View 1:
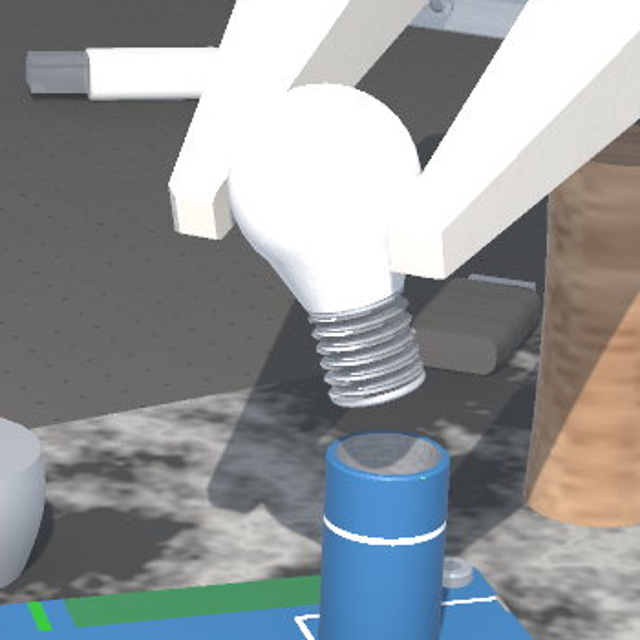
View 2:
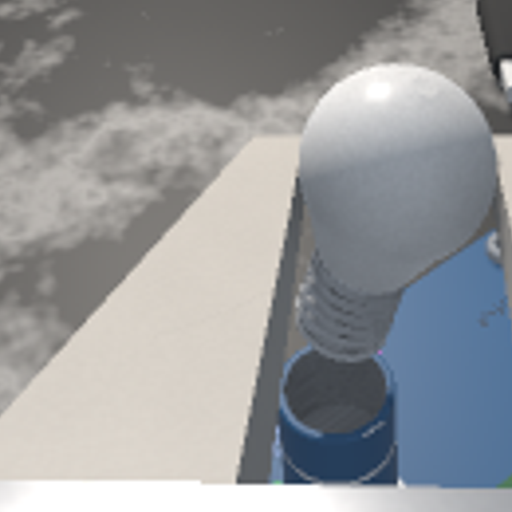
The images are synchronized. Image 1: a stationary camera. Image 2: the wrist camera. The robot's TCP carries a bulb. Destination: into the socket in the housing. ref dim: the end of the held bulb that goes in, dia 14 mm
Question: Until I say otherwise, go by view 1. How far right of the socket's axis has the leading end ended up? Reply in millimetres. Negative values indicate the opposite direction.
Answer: -1.8
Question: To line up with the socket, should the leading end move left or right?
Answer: Right
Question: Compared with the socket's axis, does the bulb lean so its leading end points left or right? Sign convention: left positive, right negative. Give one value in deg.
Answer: -17
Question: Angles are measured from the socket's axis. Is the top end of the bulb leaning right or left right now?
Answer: Left
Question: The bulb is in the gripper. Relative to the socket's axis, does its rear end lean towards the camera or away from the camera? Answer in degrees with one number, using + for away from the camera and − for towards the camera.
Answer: +3
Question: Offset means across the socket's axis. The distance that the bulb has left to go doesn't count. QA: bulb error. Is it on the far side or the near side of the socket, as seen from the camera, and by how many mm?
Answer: Near side, 2.0 mm
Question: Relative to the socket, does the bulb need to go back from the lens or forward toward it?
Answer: Back from the lens, 2.0 mm.
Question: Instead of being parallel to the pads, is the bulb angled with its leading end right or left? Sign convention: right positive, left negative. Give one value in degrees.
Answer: +17
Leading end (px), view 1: (378, 389)
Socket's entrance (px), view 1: (388, 453)
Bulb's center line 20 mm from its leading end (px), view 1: (343, 252)
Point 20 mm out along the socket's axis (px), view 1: (395, 319)
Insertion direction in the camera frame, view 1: [-0.05, 0.91, 0.42]
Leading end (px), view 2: (339, 323)
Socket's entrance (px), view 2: (335, 387)
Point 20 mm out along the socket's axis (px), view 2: (329, 290)
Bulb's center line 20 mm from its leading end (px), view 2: (376, 220)
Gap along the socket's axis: 10.4 mm
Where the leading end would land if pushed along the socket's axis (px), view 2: (342, 372)
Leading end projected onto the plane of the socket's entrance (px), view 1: (375, 458)
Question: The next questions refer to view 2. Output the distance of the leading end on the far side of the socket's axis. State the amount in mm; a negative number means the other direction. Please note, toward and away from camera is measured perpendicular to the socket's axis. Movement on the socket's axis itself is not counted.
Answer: +2.5
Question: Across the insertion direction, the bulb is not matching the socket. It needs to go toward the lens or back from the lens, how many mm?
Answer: Toward the lens, 2.5 mm.
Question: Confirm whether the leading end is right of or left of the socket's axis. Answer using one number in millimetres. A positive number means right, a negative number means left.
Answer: +1.1
